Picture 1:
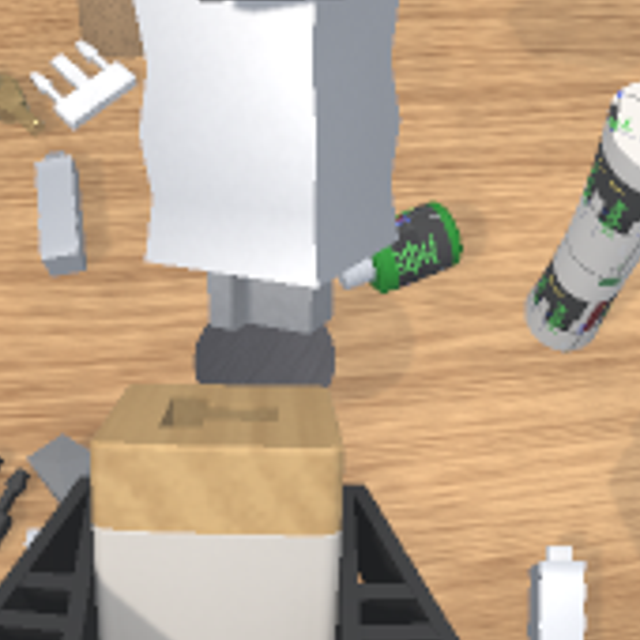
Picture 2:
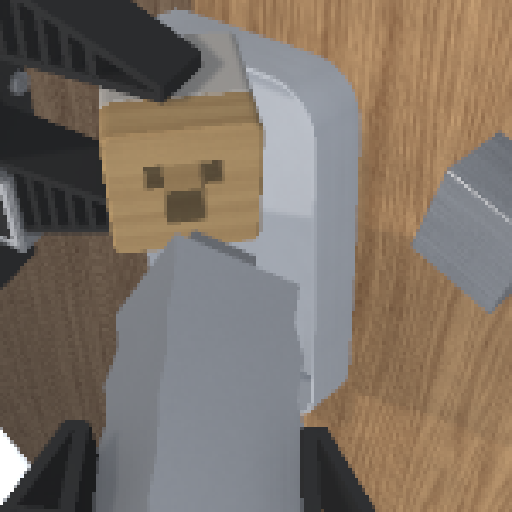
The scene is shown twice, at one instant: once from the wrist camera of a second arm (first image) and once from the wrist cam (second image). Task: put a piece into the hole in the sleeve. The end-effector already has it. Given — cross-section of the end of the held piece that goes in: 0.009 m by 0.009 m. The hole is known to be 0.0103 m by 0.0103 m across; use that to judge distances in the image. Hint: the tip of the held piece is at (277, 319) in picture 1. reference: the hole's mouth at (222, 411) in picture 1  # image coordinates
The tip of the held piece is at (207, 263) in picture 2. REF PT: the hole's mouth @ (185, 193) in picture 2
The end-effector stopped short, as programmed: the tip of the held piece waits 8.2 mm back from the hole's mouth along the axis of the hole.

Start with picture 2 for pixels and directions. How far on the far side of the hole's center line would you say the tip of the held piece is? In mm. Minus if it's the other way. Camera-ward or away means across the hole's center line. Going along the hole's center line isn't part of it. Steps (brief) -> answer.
Picture 2: tip at (207, 263), hole at (185, 193)
Picture 1: tip at (277, 319), hole at (222, 411)
Let g be the gap along the axis, d the offset away from picture 2's camera, and s the offset to the right in picture 2
s ≈ 1.4 mm
In picture 2 it looks 9.2 mm out along the axis: 0.66 g + 0.75 d - 0.01 s = 9.2
In picture 1 it looks 8.4 mm out along the axis: 0.96 g + 0.01 d + 0.28 s = 8.4
Solving: g = 8.3 mm, d = 5.0 mm
=> 5.0

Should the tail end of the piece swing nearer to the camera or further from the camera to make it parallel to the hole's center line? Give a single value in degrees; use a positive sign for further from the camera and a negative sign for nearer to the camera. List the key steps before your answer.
If it were straight, the piece would be seen about 47° from end-on
It's seen about 45° from end-on
Its tail end leans 47 - 45 = 2° nearer to the camera, so its tip points further from the camera
=> 2

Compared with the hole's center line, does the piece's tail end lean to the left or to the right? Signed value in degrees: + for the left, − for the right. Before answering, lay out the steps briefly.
Tip at (207, 263)
30 mm back along its center line: (195, 467)
If it were straight, that would be at (243, 468)
The difference has a component of 47.0 px to the left
At about 9.64 px/mm, that's 47.0 / 9.64 = 4.9 mm
Its tail end leans asin(4.9 / 30) = 9° that way, so its tip points to the right
=> 9

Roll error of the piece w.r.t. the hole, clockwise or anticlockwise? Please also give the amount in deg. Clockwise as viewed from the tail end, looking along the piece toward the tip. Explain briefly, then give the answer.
Across its tip, its midline runs from (178, 250) to (236, 275)
Matched to the hole, that would run from (174, 262) to (241, 263)
So it's rolled about 30° clockwise
=> clockwise, 30 degrees

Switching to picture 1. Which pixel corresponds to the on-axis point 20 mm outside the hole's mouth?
(223, 190)

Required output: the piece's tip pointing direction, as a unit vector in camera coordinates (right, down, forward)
[0.03, 0.97, 0.23]

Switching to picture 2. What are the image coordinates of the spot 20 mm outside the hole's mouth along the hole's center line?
(203, 309)

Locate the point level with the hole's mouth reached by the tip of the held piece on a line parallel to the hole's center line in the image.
(200, 219)

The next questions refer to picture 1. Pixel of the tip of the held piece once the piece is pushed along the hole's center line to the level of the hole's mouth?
(276, 407)
